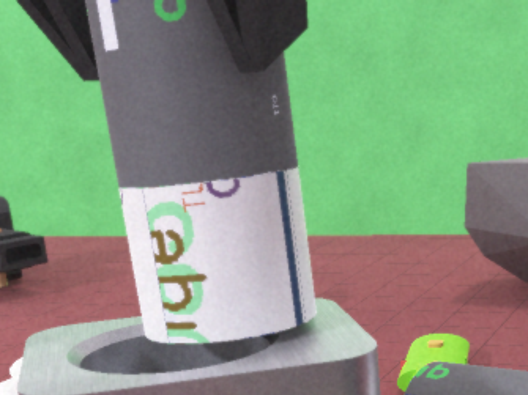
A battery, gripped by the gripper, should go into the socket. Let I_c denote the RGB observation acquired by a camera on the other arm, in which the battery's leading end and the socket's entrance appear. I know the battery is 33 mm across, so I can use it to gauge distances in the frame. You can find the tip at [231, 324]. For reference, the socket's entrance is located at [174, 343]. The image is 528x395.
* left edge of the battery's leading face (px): [145, 336]
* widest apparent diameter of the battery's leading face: 171 px
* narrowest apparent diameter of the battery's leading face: 32 px
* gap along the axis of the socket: 1 mm
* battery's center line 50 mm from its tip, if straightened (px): [199, 46]
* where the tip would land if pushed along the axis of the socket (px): [232, 329]

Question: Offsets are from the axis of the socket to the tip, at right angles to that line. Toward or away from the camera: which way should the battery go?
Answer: Toward the camera

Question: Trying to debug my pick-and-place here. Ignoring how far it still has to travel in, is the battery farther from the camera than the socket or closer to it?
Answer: Farther

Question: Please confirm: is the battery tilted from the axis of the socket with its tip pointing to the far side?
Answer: no

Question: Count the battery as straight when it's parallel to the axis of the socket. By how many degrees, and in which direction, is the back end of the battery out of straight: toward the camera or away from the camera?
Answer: 3°, away from the camera

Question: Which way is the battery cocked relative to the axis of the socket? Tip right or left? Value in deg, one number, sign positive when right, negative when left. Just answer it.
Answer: 2

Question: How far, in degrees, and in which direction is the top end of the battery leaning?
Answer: 2° to the left
